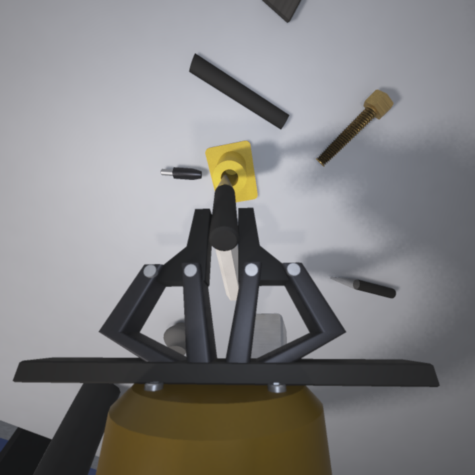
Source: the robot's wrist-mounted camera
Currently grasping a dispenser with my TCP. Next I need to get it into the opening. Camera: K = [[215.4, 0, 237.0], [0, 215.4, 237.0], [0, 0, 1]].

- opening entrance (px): (229, 178)
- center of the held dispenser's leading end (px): (225, 176)
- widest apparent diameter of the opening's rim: 18 px
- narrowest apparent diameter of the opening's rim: 17 px
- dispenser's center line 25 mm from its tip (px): (224, 189)
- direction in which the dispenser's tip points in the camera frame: [-0.04, -0.55, 0.83]
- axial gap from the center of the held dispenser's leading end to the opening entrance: 2.1 mm
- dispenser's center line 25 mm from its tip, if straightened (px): (221, 188)
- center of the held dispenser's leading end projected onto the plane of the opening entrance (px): (225, 175)
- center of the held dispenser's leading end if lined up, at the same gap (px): (229, 179)
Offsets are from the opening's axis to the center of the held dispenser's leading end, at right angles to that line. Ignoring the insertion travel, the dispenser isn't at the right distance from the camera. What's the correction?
Move it farther from the camera.
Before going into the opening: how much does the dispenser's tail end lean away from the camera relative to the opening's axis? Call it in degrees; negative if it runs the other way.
1
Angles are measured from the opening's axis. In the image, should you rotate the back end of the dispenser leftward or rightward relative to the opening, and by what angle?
Leftward, 4°
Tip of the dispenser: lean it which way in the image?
Right
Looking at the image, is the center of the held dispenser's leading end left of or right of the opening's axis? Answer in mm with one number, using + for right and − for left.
-3.3
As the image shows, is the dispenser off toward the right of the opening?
No
